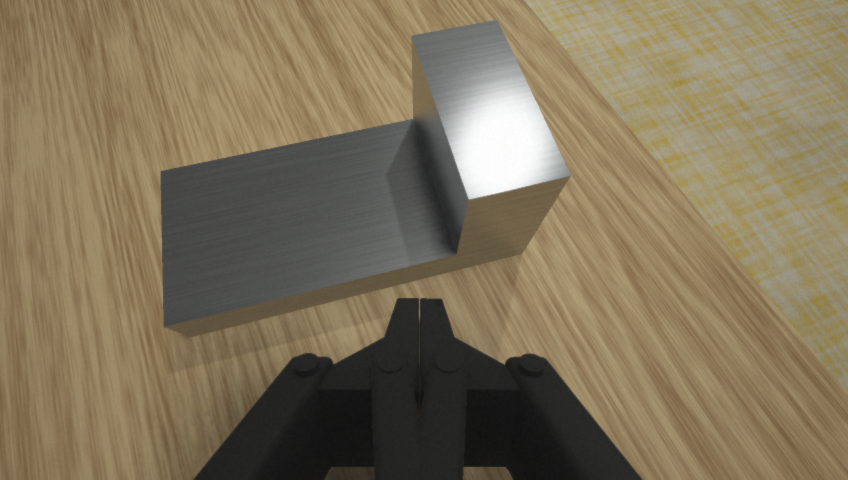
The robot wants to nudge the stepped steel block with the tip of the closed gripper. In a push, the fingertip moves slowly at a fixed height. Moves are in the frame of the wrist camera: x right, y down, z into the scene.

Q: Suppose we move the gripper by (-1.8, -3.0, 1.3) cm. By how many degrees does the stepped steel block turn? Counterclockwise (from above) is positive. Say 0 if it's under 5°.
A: -23
